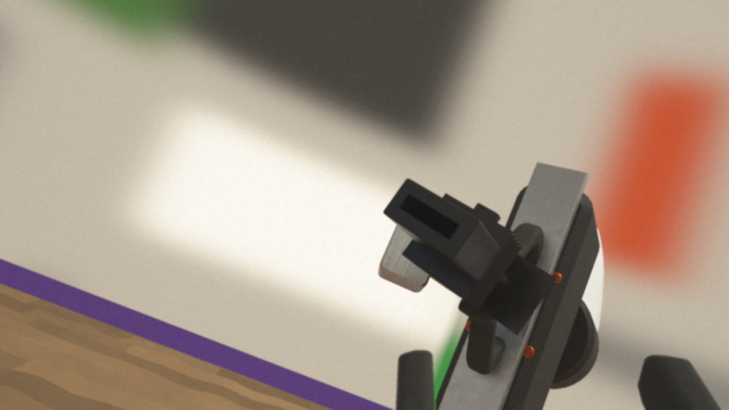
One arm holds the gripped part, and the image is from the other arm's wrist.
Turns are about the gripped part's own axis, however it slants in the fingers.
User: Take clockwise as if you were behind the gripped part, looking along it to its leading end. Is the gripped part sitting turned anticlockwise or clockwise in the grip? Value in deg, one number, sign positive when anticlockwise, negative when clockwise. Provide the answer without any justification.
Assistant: 13

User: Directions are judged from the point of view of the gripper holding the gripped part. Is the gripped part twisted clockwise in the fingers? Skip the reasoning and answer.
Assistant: No

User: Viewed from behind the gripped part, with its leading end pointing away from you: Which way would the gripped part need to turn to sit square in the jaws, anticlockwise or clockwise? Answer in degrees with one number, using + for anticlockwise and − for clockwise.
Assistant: -13
